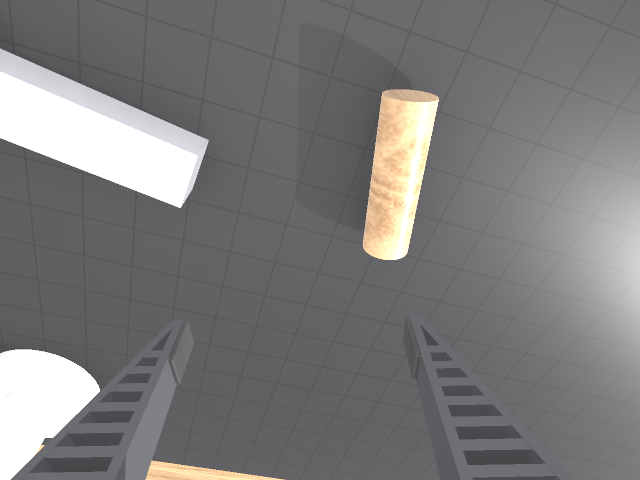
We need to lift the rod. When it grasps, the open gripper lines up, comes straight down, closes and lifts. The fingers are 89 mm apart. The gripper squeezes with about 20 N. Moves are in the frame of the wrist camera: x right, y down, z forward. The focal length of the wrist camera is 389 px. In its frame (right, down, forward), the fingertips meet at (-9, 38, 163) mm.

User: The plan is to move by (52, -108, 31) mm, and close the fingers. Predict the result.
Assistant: It's held firmly, and lifts cleanly.
